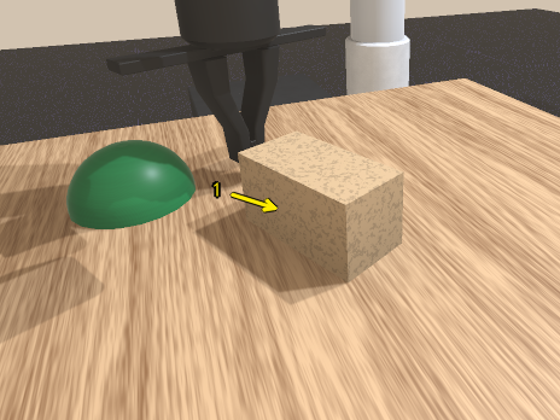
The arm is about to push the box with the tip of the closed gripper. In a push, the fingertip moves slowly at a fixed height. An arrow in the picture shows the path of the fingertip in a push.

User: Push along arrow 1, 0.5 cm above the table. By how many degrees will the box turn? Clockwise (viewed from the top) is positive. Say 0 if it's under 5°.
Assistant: 0
